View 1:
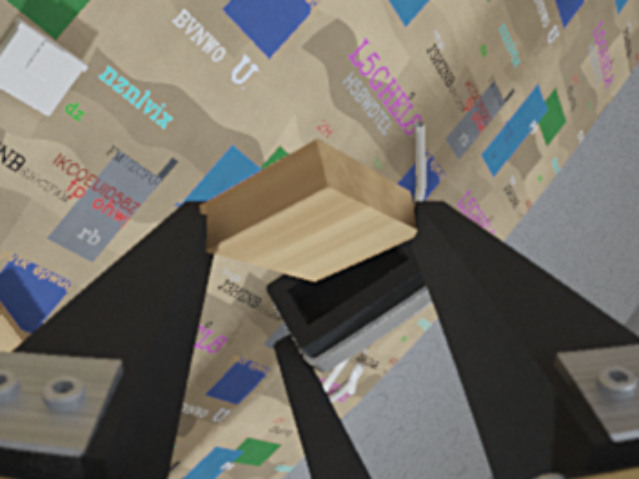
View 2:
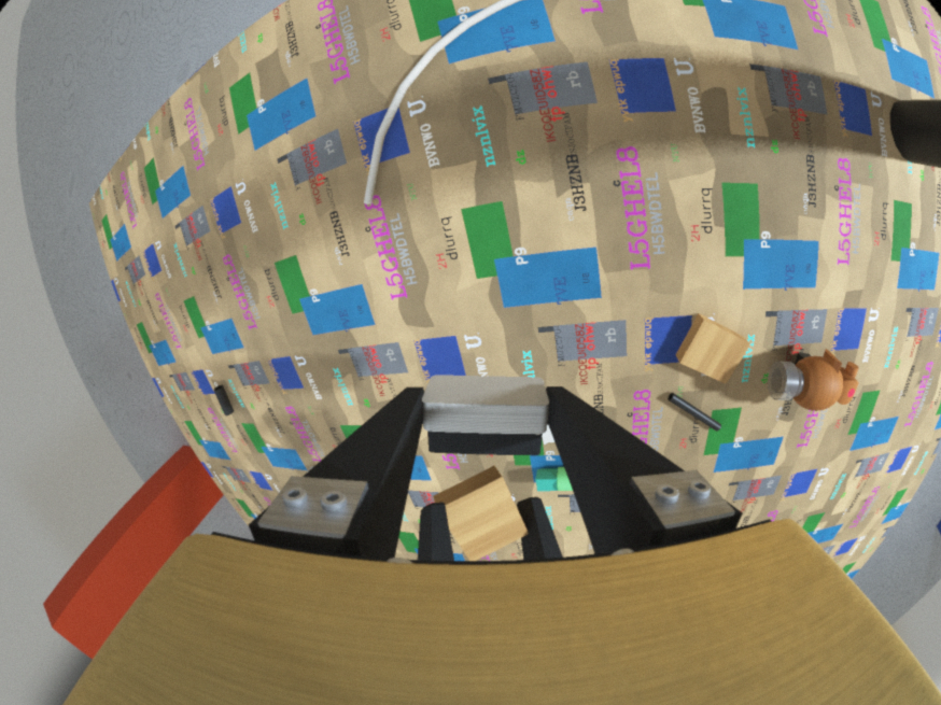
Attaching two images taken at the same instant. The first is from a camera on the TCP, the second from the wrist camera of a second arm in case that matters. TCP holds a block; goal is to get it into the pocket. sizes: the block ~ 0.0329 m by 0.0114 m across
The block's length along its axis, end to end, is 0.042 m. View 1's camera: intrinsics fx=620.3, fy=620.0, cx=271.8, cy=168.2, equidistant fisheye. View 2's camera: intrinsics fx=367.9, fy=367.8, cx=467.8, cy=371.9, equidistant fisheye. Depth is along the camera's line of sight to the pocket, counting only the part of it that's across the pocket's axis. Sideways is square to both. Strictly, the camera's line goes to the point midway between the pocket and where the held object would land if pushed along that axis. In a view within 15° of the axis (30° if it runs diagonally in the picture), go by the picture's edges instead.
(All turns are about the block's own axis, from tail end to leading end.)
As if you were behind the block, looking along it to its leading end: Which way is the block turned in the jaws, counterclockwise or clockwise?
Counterclockwise
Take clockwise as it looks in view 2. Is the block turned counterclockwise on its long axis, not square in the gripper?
No
